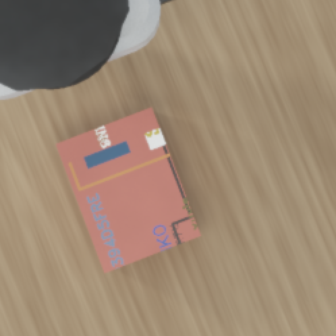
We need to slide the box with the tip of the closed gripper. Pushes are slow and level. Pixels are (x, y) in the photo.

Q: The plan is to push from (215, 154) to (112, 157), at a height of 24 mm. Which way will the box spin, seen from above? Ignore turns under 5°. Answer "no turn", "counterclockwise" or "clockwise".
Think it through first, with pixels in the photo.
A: In the photo, it goes mostly left.
The center of mass is at (129, 189).
The push's line passes above the center of mass.
Pushing left, above the center of mass, turns it counterclockwise.
Answer: counterclockwise
